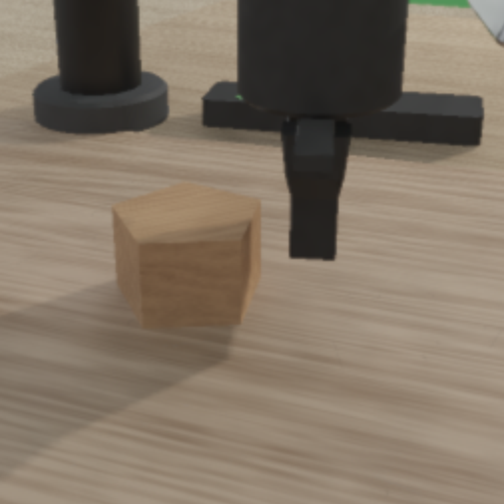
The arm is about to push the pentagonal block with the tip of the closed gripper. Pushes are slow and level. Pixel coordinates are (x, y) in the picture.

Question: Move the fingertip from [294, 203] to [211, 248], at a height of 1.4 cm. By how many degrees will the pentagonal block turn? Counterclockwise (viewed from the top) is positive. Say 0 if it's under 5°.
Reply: 0

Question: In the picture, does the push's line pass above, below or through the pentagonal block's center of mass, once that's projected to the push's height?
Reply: Through it

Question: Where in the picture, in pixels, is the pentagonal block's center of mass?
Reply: [188, 253]

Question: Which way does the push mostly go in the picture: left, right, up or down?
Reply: left
